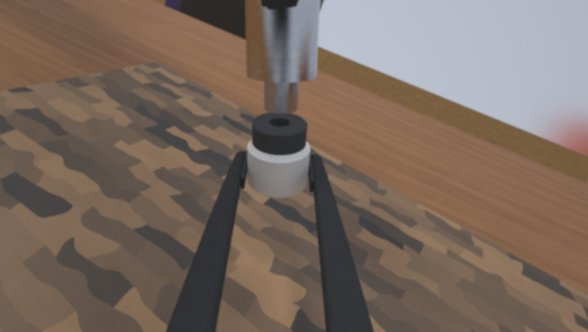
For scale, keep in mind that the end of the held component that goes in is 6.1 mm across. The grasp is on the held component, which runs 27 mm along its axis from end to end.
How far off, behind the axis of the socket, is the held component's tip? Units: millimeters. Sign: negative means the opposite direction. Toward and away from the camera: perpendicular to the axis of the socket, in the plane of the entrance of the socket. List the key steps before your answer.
Tip at [280, 109], socket at [279, 122]
Gap along the axis ≈ 23.6 mm
Pushed straight in, it lands at [276, 212]
Its miss has a component of 86.0 px toward the viewer
Scale that way ≈ 1.9 px/mm
Offset = 86.0 / 1.9 = 45.3 mm
Answer: -45.3
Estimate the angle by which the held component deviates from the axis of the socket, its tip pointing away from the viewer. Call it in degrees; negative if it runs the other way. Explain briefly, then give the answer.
If it were straight, the held component would be seen about 67° from end-on
It's seen about 74° from end-on
Its tail end leans 74 - 67 = 7° away from the viewer, so its tip points toward the viewer
Answer: -7
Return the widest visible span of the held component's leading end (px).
33 px
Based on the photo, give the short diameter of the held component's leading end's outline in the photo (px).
9 px
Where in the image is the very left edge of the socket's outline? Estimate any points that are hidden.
[269, 121]
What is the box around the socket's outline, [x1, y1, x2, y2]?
[269, 118, 290, 126]
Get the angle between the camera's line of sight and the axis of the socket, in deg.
65°
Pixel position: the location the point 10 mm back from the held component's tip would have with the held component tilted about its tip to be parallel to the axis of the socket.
[283, 54]
